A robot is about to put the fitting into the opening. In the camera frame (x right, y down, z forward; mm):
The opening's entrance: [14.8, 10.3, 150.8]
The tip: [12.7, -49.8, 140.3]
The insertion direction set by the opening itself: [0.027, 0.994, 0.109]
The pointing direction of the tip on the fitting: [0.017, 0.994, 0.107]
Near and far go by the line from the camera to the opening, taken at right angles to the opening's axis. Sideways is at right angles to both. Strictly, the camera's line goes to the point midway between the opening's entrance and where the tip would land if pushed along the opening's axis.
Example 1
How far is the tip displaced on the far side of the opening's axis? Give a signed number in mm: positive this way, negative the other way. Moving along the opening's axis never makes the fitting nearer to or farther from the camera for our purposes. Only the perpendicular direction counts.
-4.0
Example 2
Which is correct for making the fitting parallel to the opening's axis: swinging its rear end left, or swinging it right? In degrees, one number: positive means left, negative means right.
1
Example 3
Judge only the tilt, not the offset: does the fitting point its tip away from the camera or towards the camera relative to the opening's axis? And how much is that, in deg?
0 deg
